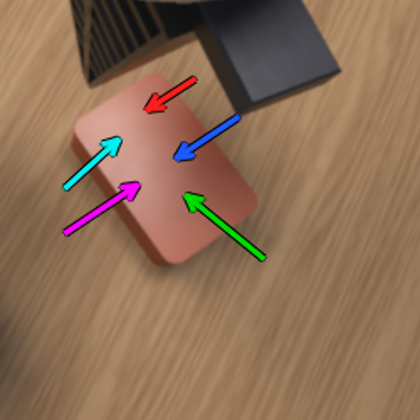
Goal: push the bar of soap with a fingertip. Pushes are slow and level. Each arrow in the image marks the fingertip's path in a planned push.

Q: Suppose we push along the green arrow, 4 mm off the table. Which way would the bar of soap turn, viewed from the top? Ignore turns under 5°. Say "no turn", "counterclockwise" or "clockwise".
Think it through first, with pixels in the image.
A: The push goes from (262, 257) to (187, 196).
In the image, it goes mostly left.
The center of mass is at (158, 170). Projected to the push's height, it's at (154, 174).
The push's line passes through the center of mass.
Pushing left, through the center of mass, slides it with almost no turn.
Answer: no turn
